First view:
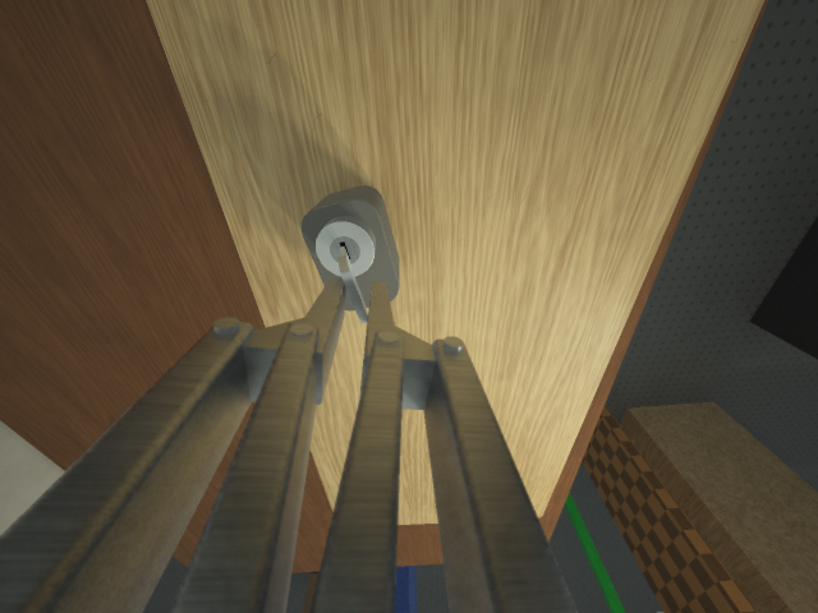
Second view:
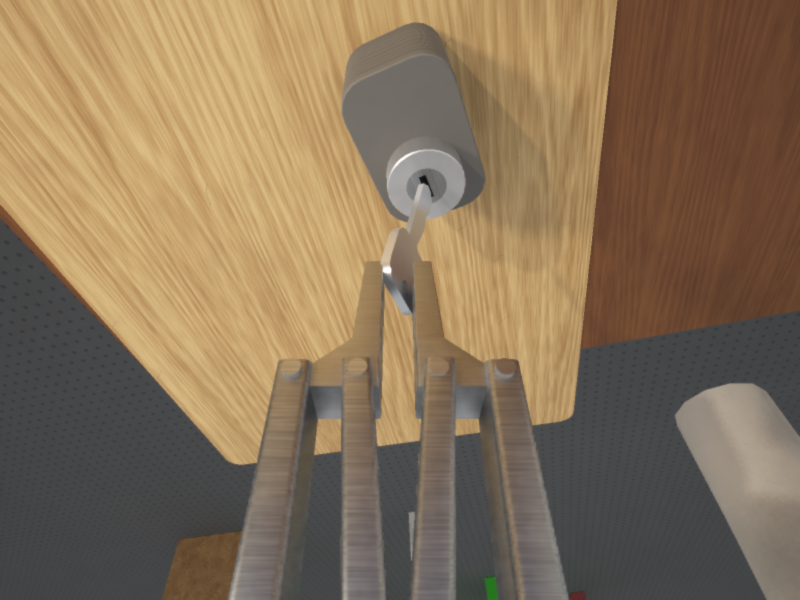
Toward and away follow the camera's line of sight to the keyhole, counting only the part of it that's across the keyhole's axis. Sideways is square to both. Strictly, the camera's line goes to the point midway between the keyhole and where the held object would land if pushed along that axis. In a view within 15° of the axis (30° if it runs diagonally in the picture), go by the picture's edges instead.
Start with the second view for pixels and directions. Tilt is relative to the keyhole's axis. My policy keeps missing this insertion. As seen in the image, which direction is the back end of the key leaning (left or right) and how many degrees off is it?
Left, 14 degrees

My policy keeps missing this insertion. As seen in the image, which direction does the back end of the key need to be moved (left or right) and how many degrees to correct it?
Right, 14 degrees

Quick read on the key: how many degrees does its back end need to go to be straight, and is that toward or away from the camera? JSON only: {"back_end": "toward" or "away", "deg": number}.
{"back_end": "toward", "deg": 3}

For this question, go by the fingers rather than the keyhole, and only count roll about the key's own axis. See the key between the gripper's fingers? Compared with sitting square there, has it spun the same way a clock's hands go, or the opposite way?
It has spun the opposite way to a clock's hands, by 23°.
